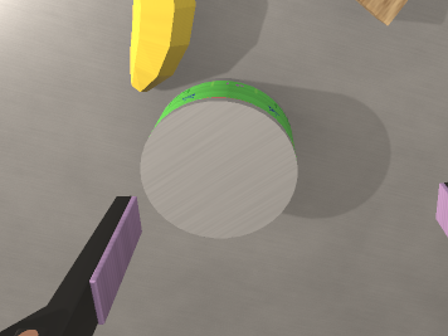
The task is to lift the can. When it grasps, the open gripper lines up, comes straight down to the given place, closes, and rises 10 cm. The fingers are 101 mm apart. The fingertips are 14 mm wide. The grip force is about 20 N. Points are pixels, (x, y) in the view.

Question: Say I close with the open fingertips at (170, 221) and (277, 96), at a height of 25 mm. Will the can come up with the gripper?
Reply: Yes
